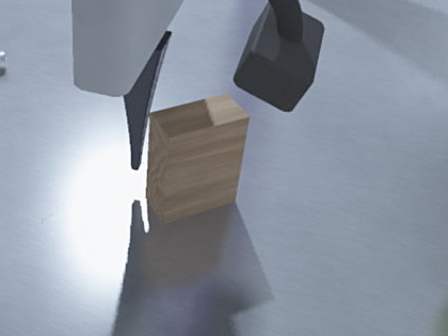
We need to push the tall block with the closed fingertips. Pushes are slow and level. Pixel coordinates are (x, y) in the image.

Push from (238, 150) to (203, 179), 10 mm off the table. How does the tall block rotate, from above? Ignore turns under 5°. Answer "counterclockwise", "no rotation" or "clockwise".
no rotation
